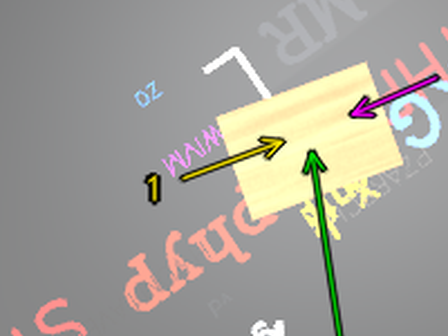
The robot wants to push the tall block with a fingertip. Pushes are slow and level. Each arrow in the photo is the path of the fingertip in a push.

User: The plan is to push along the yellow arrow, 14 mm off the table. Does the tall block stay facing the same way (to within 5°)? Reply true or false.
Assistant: true
